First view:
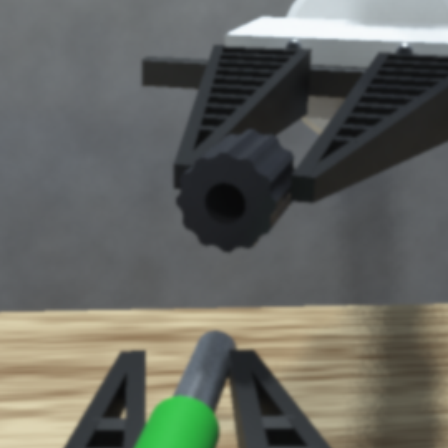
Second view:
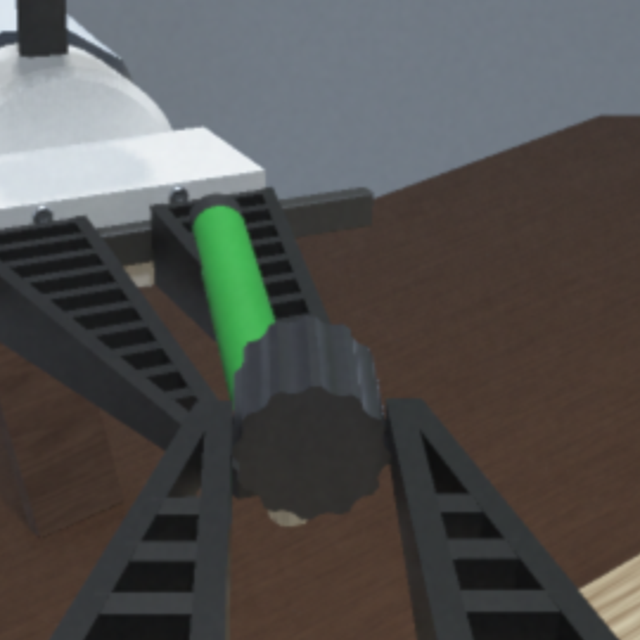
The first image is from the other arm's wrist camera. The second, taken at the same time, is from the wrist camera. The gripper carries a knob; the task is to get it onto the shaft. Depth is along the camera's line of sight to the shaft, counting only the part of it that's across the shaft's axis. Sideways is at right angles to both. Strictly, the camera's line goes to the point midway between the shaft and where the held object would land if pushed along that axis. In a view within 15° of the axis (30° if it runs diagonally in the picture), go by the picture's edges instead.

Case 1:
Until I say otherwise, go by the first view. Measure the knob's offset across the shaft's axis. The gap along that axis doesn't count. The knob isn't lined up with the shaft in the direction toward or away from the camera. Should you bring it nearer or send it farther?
Farther

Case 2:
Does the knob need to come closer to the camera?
No.

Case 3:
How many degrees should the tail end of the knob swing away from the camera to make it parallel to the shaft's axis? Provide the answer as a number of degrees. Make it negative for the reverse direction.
4.9

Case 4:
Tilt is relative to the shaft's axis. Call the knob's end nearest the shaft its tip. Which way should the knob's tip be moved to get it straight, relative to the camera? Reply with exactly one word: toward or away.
toward

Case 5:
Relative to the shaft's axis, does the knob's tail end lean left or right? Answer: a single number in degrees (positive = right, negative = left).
6.2

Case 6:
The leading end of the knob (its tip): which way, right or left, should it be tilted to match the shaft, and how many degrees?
Right, 6.2°
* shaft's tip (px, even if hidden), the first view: (217, 347)
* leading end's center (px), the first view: (225, 203)
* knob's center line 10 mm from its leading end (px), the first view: (239, 189)
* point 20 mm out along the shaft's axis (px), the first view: (233, 309)
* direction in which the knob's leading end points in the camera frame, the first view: [-0.39, 0.38, -0.84]
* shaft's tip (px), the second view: (293, 508)
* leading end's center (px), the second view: (305, 379)
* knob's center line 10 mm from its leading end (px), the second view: (308, 416)
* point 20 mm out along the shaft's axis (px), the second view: (315, 593)
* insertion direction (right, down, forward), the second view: [-0.10, -0.47, 0.88]
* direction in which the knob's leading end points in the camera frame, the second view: [0.04, -0.44, 0.90]
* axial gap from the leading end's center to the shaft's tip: 6.8 mm
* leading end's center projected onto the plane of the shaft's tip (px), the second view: (297, 355)
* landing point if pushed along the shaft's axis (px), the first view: (219, 213)
